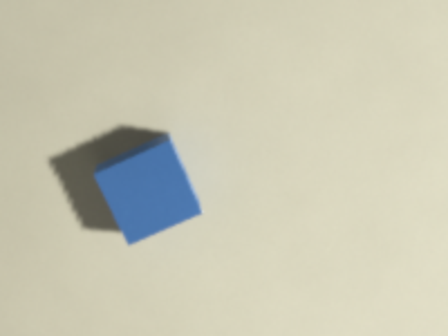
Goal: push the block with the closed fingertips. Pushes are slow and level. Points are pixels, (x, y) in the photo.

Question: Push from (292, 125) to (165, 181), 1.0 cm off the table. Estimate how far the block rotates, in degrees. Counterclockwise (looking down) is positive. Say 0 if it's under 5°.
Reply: 0
